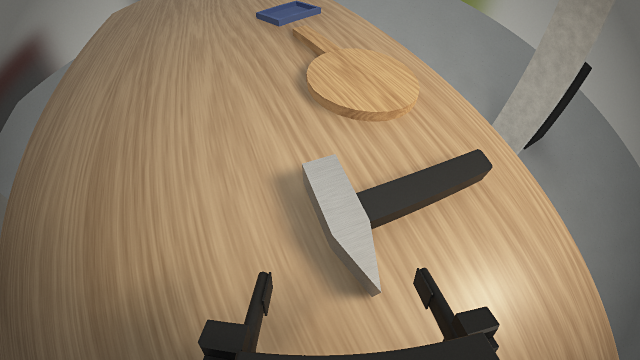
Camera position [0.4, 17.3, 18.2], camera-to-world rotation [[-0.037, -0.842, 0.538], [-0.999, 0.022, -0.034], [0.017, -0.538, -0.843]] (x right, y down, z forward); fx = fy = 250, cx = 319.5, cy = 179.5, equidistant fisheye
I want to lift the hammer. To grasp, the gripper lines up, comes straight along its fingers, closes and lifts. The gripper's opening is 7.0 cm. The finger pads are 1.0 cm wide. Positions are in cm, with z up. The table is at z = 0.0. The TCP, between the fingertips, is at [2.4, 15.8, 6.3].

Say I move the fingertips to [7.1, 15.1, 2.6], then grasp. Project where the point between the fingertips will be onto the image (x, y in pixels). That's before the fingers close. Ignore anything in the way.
[345, 220]

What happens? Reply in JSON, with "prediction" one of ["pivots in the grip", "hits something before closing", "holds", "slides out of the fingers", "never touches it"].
{"prediction": "holds"}
